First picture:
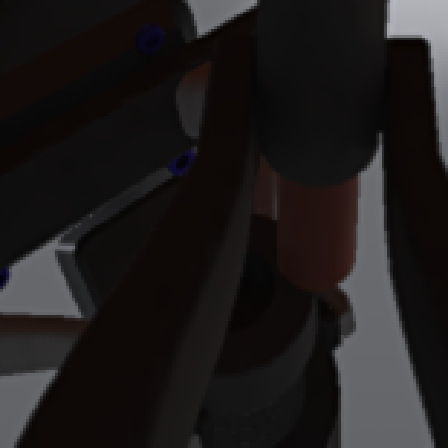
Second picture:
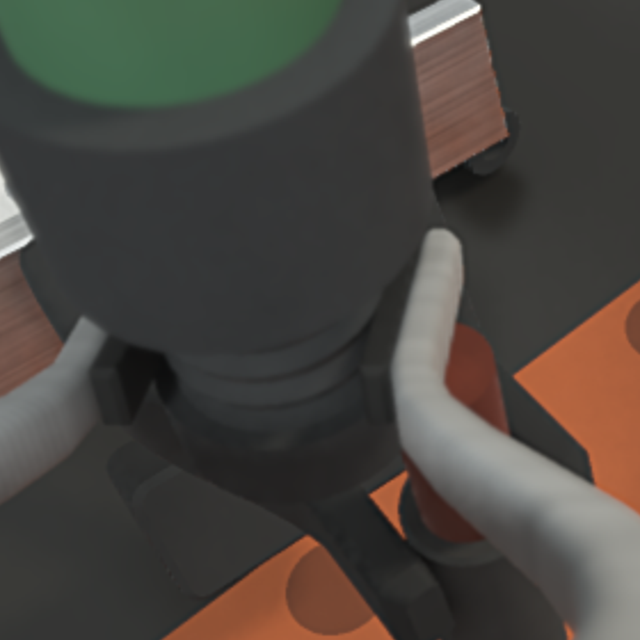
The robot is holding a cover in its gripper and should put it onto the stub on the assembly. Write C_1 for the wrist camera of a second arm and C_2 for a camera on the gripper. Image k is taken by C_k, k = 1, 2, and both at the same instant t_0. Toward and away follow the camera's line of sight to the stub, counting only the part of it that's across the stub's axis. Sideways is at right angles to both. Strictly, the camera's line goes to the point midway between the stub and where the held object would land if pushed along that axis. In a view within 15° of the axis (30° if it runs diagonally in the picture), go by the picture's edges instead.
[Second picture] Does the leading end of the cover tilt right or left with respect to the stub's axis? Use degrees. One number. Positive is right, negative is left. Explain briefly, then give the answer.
Leading end at (304, 396)
30 mm back along its center line: (224, 143)
If it were straight, that would be at (202, 142)
The difference has a component of 20.7 px right
At about 15.63 px/mm, that's 20.7 / 15.63 = 1.3 mm
Its back end leans asin(1.3 / 30) = 2° that way, so its leading end points left
=> -2
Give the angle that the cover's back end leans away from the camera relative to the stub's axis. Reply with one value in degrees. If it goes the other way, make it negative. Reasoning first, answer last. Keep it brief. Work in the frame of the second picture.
If it were straight, the cover would be seen about 37° from end-on
It's seen about 36° from end-on
Its back end leans 37 - 36 = 1° towards the camera, so its leading end points away from the camera
=> -1
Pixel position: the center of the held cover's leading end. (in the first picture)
(231, 288)
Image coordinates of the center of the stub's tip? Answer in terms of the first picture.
(316, 253)
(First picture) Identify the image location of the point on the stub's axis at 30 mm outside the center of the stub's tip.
(312, 387)
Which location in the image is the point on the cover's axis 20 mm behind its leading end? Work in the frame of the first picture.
(240, 375)
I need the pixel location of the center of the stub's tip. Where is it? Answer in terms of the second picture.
(436, 368)
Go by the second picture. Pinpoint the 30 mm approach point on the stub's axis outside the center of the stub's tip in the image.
(370, 112)
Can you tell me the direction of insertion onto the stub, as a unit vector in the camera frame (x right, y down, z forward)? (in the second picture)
[0.03, 0.65, 0.76]
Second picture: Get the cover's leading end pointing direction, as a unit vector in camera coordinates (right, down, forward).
[-0.02, 0.65, 0.76]
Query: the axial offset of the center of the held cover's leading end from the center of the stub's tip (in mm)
0.6
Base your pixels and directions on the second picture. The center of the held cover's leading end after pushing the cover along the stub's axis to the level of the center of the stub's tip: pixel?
(305, 401)
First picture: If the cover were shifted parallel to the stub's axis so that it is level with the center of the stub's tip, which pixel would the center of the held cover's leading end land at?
(231, 284)
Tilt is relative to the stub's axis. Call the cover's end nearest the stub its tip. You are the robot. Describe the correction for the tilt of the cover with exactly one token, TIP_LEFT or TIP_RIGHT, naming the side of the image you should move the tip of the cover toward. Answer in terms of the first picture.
TIP_RIGHT
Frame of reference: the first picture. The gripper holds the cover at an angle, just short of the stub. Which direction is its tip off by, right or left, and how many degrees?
Left, 2 degrees
